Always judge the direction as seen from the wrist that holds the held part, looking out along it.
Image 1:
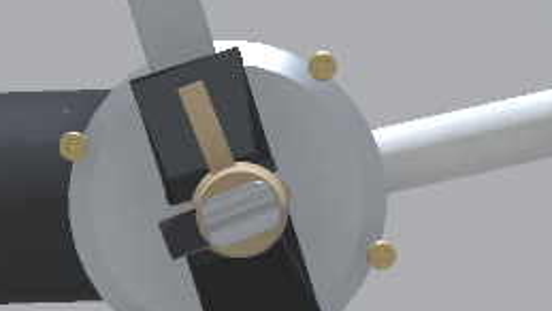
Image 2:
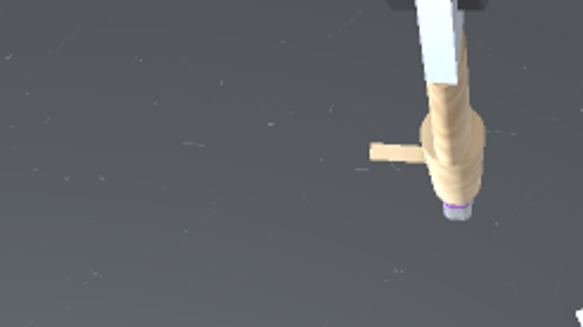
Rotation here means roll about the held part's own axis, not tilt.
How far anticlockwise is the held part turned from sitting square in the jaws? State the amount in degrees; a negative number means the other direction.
-4.1
